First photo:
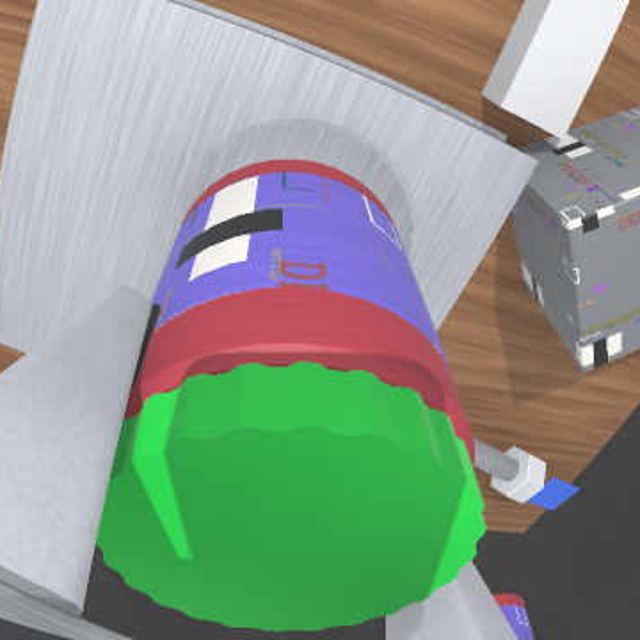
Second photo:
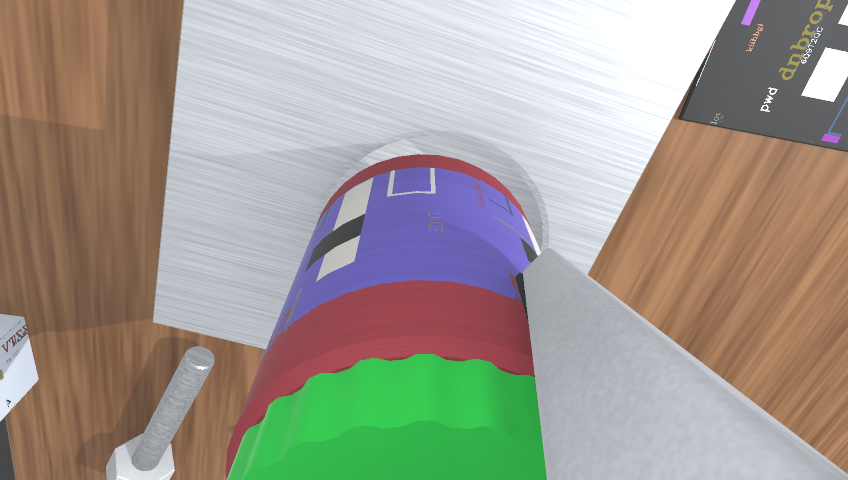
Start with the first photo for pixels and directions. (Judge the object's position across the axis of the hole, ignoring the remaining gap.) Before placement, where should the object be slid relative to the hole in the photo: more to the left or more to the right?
It should be slid more to the right.
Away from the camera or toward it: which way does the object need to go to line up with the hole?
toward
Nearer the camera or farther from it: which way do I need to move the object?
Nearer the camera.
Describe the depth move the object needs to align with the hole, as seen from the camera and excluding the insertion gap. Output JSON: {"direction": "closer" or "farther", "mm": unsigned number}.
{"direction": "closer", "mm": 2.5}
